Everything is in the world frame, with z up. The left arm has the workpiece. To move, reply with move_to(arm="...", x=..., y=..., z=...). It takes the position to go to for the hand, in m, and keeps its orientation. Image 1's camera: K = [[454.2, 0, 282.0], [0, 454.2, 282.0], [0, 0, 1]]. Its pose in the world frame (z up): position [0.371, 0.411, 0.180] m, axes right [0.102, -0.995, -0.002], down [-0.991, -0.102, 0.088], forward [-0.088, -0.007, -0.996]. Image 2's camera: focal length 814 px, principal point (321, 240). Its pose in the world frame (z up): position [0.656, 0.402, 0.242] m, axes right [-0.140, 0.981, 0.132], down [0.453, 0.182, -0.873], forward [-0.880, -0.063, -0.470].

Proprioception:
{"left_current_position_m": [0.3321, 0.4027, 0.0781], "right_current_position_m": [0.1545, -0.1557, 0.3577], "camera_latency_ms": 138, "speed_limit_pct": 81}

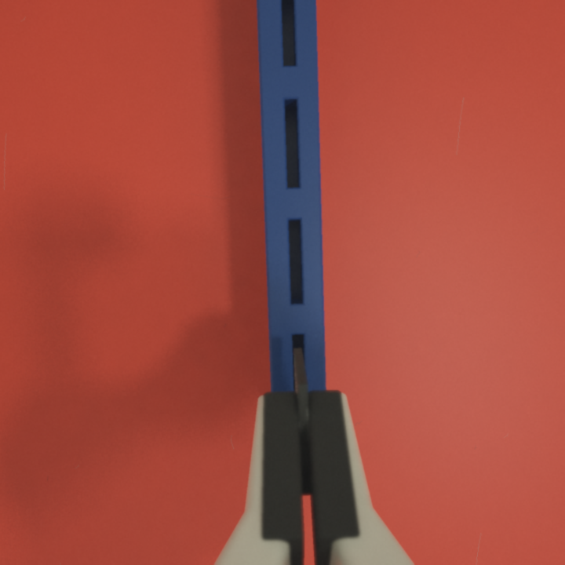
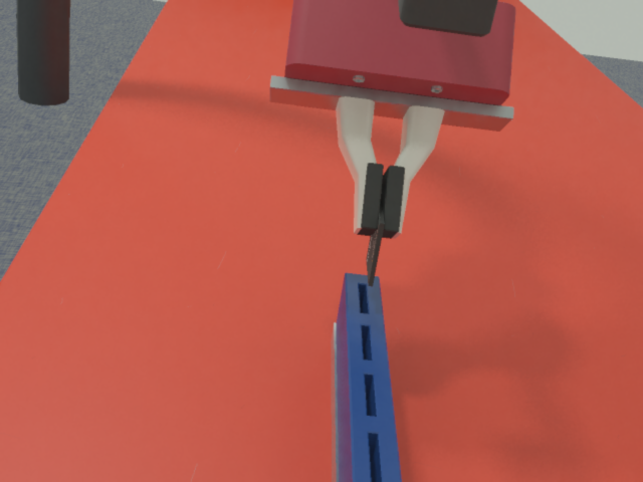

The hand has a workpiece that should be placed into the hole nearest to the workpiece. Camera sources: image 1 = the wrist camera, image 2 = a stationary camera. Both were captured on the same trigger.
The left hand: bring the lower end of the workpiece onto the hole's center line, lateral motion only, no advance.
move_to(arm="left", x=0.3323, y=0.4022, z=0.0781)
